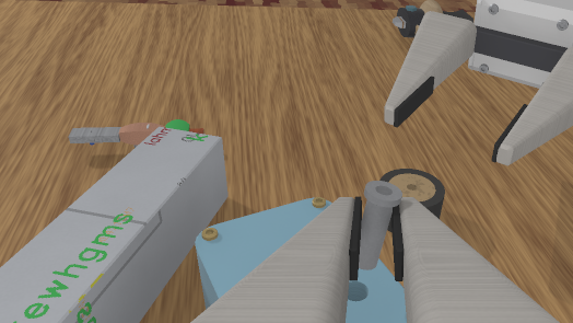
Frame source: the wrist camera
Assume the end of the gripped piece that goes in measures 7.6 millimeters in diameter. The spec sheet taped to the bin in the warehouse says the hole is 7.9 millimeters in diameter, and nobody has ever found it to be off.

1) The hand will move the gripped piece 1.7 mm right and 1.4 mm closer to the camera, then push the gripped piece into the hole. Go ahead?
Not yet. That move goes the wrong way. Tilt the gripped piece's rear end 8 degrees left and 6 degrees closer to the camera, pivoting on its lower end. Shift the gripped piece 1.7 mm left and 1.4 mm closer to the camera. Then slide it straight in.
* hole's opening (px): (355, 291)
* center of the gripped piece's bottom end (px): (364, 261)
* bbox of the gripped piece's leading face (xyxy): [351, 253, 376, 270]
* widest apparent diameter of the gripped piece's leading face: 26 px
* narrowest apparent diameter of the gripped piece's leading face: 16 px
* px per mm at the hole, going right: 3.3
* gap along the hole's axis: 11.4 mm
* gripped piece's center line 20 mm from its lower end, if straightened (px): (370, 207)
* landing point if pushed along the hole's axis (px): (361, 288)
